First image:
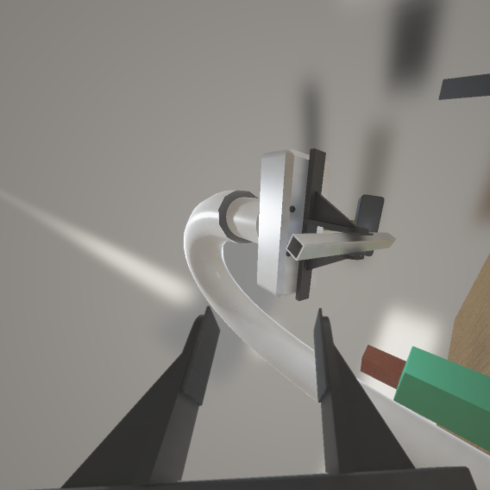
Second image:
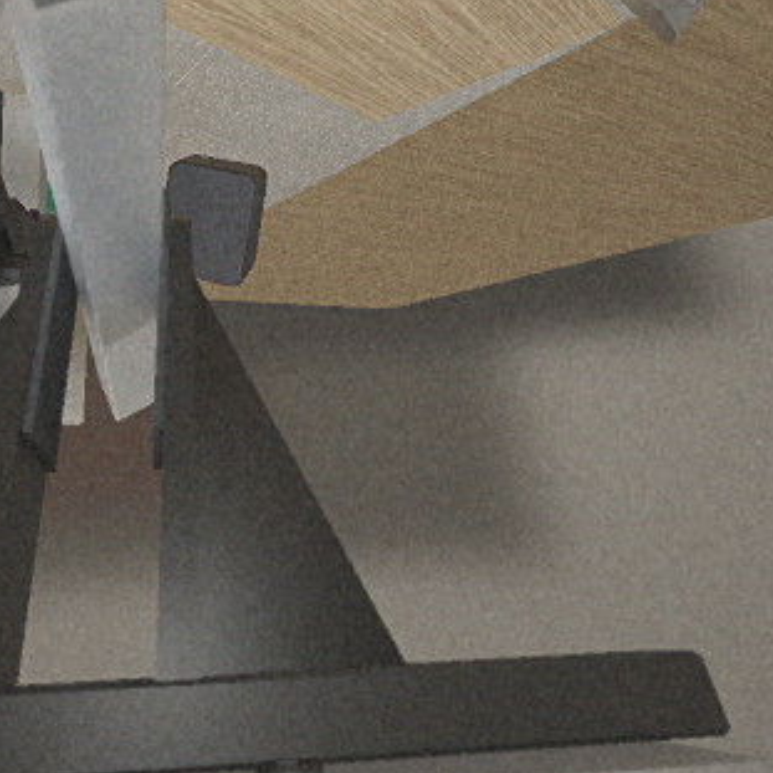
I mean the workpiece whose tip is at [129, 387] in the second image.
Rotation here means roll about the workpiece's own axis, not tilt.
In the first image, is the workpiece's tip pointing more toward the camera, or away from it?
toward
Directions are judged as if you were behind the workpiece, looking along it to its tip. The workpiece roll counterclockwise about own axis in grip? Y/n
yes
